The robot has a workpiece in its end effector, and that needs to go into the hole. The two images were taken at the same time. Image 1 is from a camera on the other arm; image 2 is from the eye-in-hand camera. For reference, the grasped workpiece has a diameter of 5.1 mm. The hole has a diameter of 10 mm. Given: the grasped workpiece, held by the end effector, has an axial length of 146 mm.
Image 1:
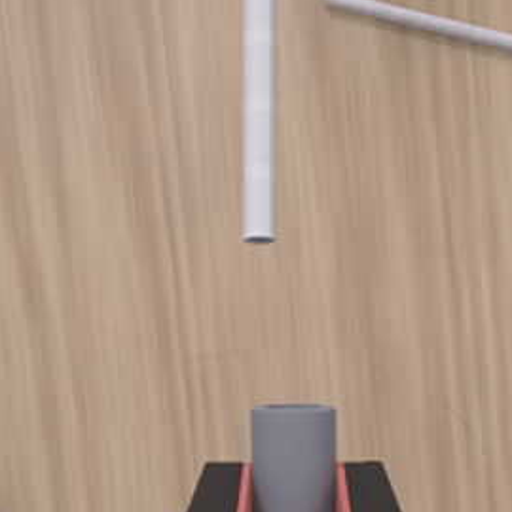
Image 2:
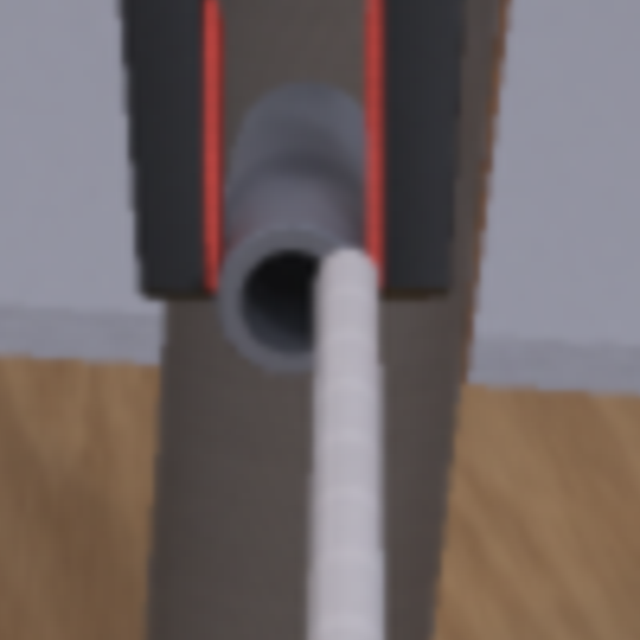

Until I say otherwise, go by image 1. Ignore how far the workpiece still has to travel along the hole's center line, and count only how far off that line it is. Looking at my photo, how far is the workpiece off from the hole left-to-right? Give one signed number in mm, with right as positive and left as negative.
-5.5 mm

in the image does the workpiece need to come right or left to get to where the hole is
right

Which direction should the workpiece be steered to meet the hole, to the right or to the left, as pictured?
It should be steered to the right.

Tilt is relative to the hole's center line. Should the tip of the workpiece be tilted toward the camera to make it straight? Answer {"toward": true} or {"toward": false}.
{"toward": false}

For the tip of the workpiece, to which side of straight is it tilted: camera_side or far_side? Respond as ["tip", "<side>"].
["tip", "camera_side"]

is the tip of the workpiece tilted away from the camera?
no

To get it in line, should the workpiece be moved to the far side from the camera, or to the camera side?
To the far side from the camera, 6.7 mm.
